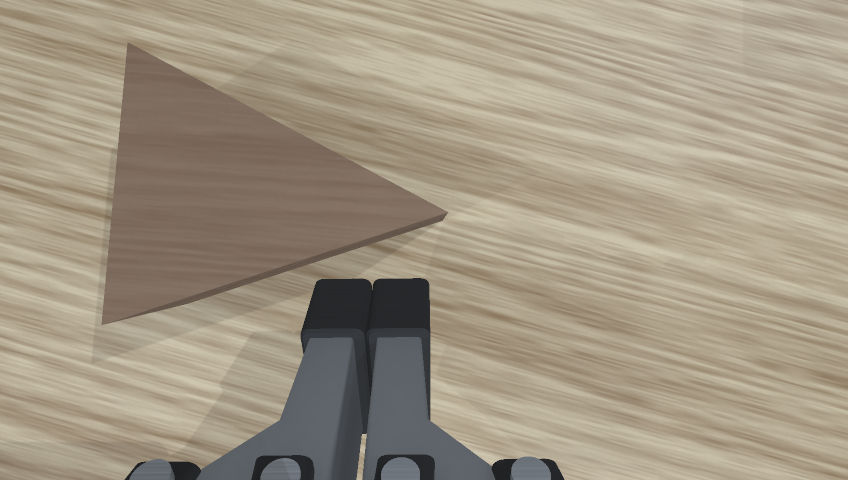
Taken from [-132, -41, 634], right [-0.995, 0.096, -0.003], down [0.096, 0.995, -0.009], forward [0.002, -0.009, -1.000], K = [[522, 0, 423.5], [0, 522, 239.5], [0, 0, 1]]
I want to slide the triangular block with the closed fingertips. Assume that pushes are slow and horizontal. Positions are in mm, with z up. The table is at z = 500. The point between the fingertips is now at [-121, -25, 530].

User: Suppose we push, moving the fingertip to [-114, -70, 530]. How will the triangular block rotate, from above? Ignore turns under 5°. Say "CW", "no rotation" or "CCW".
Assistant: CCW

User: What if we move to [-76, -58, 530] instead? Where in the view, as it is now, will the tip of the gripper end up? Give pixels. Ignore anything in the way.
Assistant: [136, 183]

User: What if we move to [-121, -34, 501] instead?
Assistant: [383, 274]

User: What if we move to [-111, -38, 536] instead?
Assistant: [315, 270]

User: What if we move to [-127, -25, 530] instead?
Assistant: [408, 326]

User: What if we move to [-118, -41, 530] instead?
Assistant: [353, 249]

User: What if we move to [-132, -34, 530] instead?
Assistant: [427, 278]
